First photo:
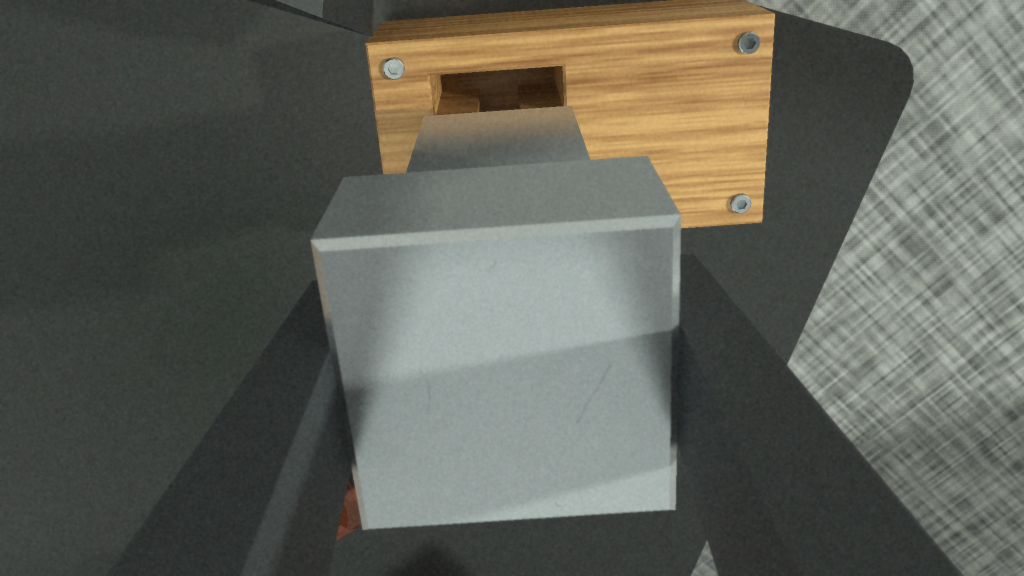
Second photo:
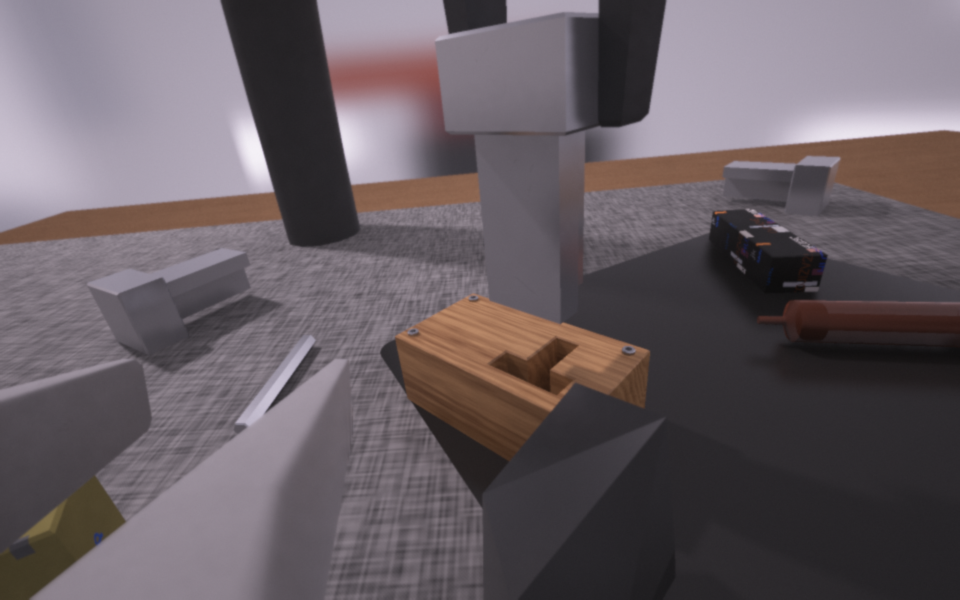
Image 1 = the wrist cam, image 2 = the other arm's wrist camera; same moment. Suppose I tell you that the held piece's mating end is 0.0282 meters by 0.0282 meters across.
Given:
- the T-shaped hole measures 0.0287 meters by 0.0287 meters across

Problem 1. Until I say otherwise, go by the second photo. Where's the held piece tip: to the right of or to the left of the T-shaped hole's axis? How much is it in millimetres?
1.6 mm right
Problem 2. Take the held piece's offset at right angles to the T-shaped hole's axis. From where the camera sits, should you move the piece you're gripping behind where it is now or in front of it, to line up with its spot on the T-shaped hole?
In front
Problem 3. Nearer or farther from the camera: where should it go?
nearer
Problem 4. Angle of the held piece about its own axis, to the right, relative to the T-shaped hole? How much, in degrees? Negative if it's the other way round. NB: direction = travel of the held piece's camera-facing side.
0
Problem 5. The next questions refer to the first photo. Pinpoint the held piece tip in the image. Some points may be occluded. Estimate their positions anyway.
(502, 181)
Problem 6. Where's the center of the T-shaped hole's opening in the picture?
(500, 136)
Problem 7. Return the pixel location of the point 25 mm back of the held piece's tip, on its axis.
(504, 227)
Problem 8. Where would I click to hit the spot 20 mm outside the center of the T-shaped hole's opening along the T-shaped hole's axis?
(501, 162)
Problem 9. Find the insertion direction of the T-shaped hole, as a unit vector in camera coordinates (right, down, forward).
[-0.02, -0.43, 0.90]
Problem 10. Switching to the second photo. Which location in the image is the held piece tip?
(548, 294)
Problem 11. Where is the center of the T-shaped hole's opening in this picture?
(545, 358)
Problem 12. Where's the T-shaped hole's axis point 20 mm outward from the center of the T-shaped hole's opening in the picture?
(544, 308)
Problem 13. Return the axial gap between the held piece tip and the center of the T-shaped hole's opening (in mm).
24.0
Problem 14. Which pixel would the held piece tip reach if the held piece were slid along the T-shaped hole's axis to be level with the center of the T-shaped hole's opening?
(549, 354)
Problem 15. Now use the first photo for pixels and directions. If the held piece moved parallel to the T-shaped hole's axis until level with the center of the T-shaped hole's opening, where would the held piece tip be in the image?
(501, 148)
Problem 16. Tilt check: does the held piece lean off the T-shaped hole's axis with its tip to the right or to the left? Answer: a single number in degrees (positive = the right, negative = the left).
0
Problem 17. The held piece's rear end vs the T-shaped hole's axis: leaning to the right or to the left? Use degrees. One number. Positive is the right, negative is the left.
0
